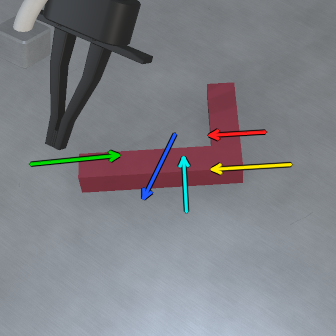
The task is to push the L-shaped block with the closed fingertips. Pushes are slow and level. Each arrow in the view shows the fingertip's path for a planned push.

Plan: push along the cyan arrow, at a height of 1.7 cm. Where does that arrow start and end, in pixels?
From (186, 211) to (183, 157)

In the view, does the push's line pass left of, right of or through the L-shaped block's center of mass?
Through it

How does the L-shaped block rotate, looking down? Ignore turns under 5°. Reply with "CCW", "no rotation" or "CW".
no rotation
